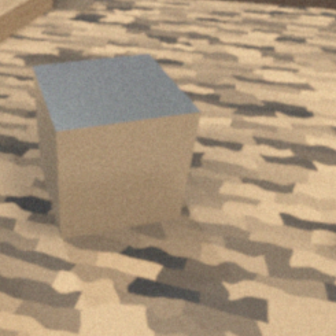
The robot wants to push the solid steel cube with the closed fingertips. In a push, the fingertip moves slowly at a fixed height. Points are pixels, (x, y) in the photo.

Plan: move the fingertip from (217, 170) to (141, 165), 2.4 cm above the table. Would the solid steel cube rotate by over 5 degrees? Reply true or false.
true
